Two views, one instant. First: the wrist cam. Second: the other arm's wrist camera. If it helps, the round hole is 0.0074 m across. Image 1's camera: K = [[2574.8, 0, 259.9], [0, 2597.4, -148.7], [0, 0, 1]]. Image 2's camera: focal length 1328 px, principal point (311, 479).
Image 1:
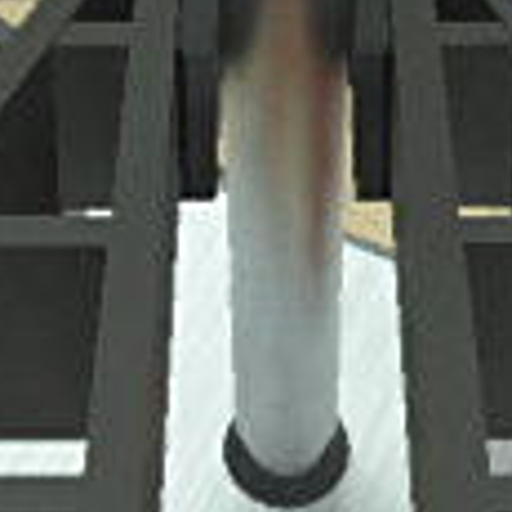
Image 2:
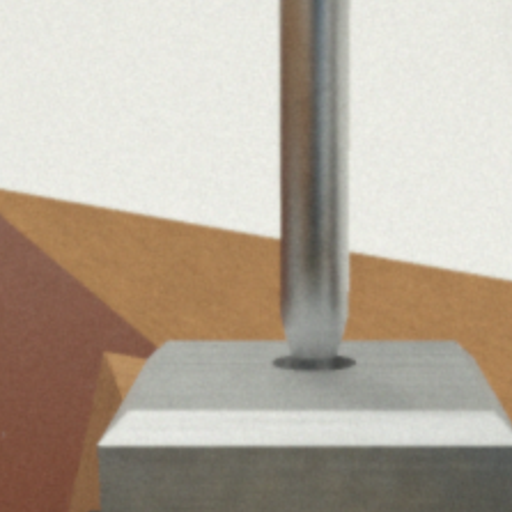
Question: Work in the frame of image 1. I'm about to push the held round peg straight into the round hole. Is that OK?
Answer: Yes. It's lined up and straight, so push it straight in.
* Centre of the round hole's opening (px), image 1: (286, 449)
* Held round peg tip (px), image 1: (286, 443)
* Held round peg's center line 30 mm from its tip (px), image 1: (285, 139)
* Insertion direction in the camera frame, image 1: [0.01, 0.66, 0.75]
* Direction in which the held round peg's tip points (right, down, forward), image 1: [0.01, 0.66, 0.75]
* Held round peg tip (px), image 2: (314, 355)
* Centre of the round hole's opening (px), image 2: (314, 362)
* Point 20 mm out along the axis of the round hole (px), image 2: (314, 125)
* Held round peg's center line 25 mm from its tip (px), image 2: (314, 53)
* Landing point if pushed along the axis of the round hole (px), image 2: (314, 362)
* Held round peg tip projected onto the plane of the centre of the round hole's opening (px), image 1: (286, 449)
